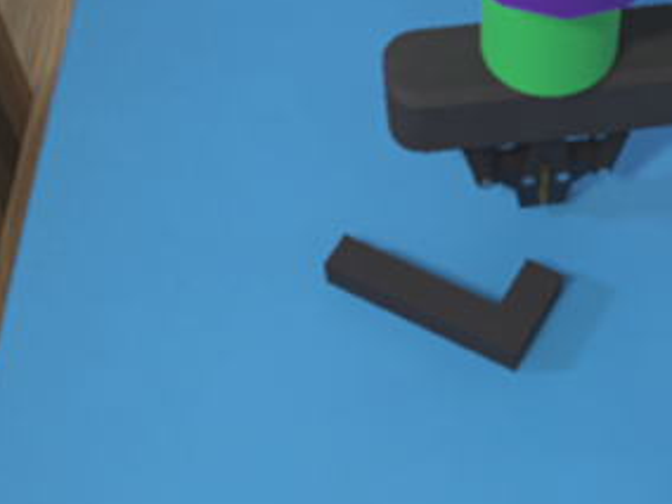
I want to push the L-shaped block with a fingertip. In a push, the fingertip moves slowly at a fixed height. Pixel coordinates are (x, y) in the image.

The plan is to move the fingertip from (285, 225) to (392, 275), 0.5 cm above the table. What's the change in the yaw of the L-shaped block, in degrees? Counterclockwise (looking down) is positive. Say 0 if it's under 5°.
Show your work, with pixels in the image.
In the image, it goes mostly right.
The center of mass is at (451, 301).
The push's line passes through the center of mass.
Pushing right, through the center of mass, slides it with almost no turn.
Answer: 0
